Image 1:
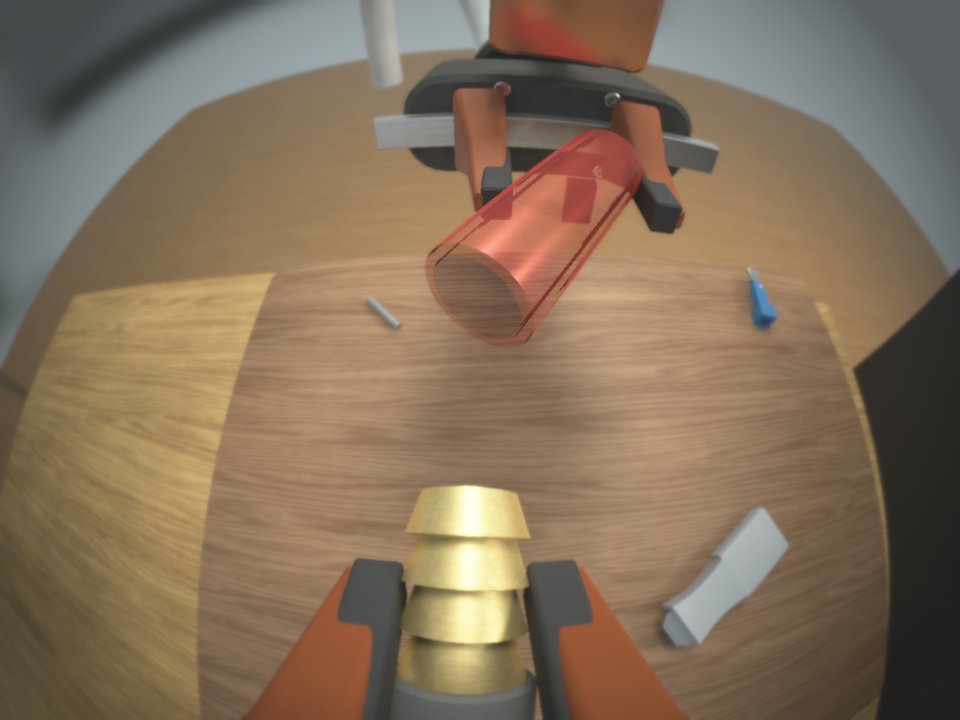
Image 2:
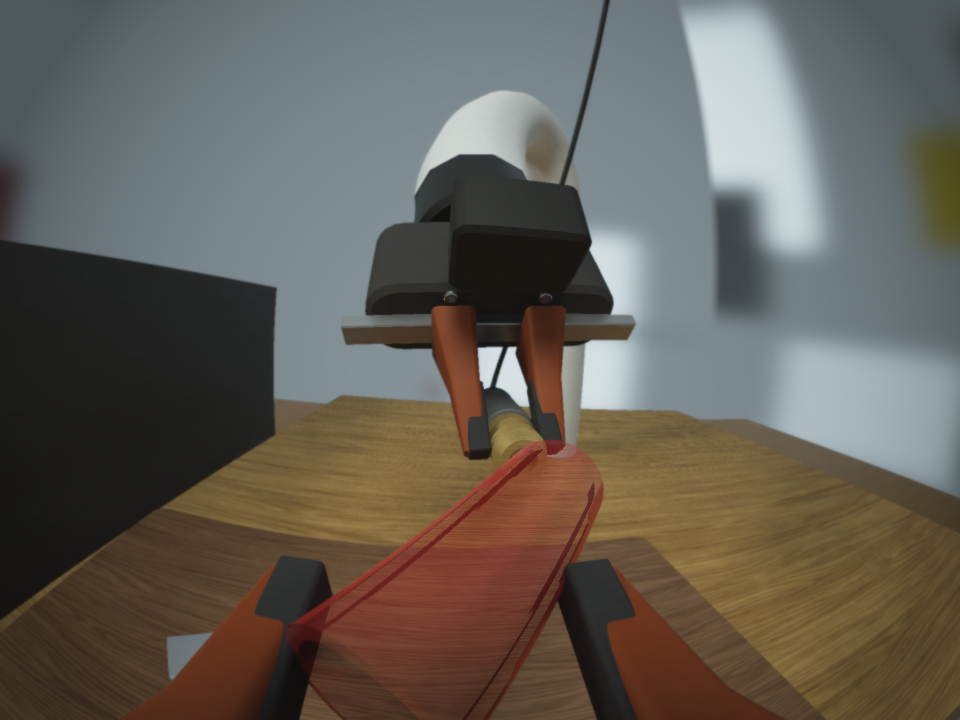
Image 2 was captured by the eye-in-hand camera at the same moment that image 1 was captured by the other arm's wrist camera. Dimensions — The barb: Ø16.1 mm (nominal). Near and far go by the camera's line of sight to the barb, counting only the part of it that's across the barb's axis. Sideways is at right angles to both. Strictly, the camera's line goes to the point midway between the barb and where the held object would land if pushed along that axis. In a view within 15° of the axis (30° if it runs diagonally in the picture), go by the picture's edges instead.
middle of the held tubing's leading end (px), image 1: (475, 299)
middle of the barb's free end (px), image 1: (469, 494)
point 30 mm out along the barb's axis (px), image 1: (478, 307)
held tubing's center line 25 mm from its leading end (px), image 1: (550, 220)
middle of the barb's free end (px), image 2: (523, 461)
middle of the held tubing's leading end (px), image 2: (553, 487)
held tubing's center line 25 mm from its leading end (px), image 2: (501, 556)
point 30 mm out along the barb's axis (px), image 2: (552, 512)
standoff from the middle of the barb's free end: 27.9 mm
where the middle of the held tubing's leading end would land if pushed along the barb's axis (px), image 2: (525, 445)
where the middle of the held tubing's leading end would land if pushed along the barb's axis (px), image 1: (465, 488)

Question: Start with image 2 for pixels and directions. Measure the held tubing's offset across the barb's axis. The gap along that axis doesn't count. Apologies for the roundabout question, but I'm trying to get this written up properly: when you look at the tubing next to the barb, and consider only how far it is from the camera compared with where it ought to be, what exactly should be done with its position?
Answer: Move it farther from the camera

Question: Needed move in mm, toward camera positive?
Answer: -3.8 mm

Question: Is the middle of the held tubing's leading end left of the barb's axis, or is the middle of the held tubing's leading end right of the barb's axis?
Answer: right

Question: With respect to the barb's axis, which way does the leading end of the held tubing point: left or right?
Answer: right
